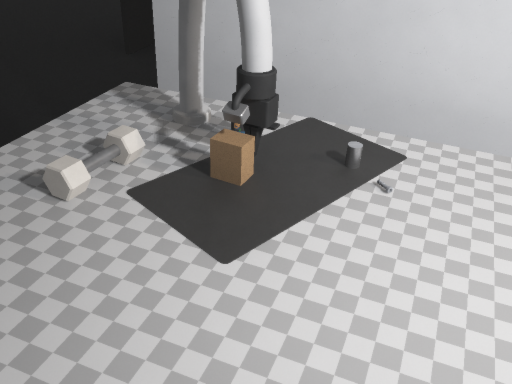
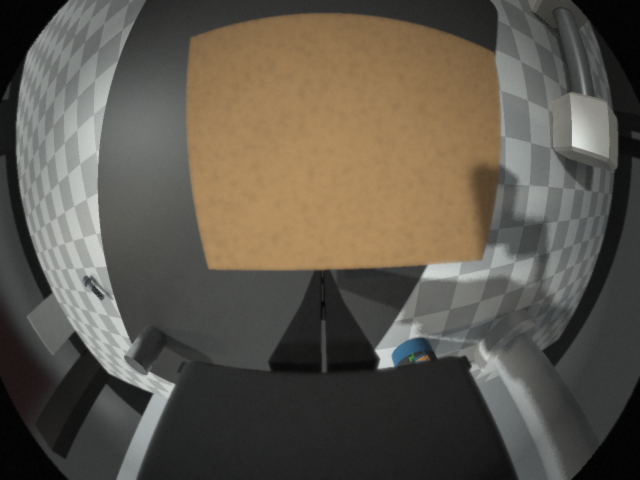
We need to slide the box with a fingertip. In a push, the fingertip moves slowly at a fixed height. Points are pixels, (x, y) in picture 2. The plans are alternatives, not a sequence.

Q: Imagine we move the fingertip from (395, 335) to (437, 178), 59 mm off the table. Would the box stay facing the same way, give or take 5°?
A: No.

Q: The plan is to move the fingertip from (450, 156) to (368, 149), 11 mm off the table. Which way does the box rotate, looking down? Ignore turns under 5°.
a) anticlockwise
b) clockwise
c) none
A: c

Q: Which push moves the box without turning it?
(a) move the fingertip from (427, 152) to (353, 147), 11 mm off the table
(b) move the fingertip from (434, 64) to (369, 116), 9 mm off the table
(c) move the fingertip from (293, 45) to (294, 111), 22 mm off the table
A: (a)
